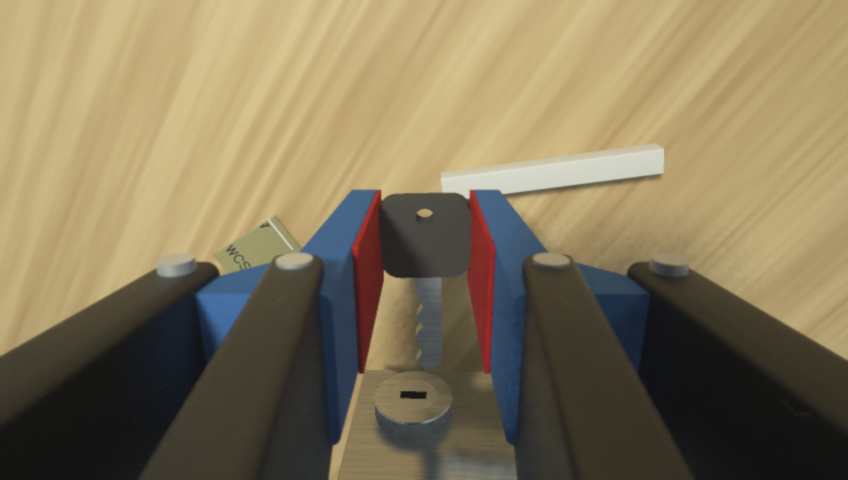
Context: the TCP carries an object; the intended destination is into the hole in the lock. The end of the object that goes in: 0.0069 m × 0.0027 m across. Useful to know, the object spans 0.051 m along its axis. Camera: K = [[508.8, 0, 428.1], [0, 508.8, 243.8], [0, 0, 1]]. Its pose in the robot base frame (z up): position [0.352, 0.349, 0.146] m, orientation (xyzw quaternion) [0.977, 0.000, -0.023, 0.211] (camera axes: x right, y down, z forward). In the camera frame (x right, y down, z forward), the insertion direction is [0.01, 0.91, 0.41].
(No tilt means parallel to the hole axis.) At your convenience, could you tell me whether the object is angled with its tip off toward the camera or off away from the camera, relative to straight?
Away
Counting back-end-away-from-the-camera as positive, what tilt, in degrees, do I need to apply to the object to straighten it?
8 degrees
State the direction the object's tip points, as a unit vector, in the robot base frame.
[0.01, -0.99, -0.14]
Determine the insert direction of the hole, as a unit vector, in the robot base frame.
[0.00, -1.00, 0.00]
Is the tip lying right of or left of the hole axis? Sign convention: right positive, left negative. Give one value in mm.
4
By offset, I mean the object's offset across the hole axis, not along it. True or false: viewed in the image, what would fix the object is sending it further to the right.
False
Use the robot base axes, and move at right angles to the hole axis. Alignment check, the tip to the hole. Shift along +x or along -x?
-x
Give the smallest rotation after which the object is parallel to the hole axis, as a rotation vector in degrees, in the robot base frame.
[-8, 0, 0]
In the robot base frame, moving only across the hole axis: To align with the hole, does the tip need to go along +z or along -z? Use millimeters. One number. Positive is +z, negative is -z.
0
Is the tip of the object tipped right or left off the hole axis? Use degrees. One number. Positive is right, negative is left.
1
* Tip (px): (429, 365)
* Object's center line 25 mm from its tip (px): (427, 292)
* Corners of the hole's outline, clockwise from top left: (400, 391), (426, 391), (426, 399), (399, 398)
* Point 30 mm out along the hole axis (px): (410, 301)
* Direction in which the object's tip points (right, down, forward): [0.02, 0.84, 0.53]
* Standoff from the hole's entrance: 10 mm
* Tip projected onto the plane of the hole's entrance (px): (429, 394)
